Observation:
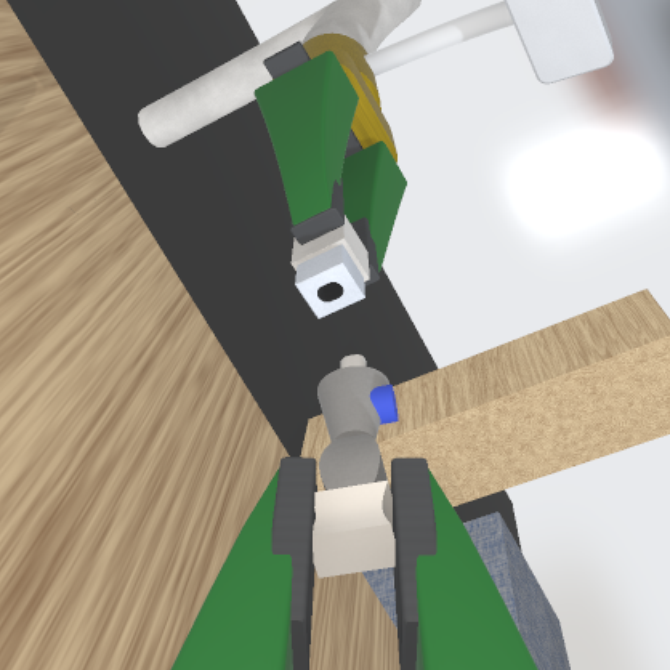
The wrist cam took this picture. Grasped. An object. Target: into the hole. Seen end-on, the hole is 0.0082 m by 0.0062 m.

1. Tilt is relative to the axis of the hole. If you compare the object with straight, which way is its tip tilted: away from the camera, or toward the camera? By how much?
Away from the camera, 2 degrees

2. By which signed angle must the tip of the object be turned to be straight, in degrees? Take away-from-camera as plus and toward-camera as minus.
-2°

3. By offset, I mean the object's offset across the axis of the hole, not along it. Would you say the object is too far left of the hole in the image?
No

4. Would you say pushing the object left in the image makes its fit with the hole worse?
No

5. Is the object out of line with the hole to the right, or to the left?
right

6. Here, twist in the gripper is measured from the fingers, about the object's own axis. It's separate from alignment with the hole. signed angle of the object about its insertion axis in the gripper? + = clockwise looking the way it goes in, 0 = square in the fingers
-13°

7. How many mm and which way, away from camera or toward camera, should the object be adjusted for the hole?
3.3 mm toward the camera.

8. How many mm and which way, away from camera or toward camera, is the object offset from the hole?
3.3 mm away from the camera.

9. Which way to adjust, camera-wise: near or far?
Near.

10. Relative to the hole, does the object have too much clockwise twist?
Yes.

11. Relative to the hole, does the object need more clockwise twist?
No.
